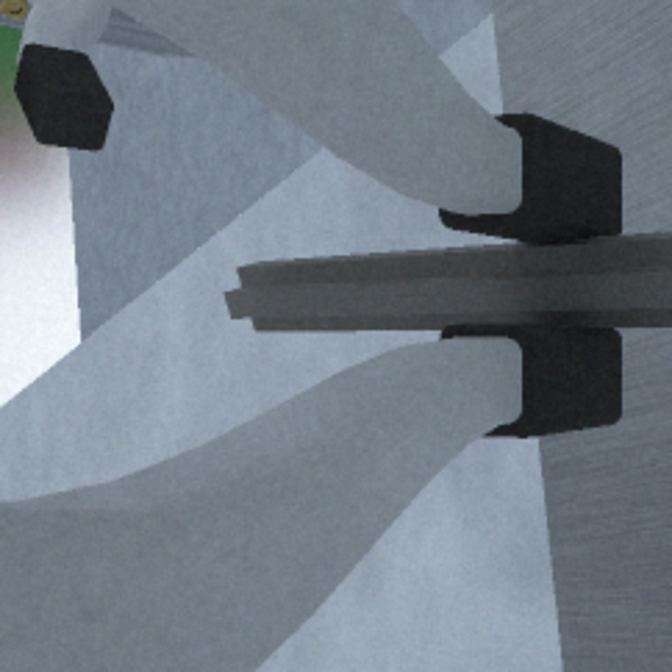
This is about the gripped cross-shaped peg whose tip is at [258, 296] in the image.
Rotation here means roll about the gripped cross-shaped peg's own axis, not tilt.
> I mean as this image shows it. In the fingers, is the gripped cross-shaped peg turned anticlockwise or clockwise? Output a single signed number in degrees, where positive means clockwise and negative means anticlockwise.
-17

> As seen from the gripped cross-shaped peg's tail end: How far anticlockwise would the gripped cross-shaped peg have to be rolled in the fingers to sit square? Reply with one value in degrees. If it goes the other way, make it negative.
-17

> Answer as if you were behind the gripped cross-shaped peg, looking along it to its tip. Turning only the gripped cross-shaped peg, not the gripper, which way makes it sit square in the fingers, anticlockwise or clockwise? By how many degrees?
17° clockwise
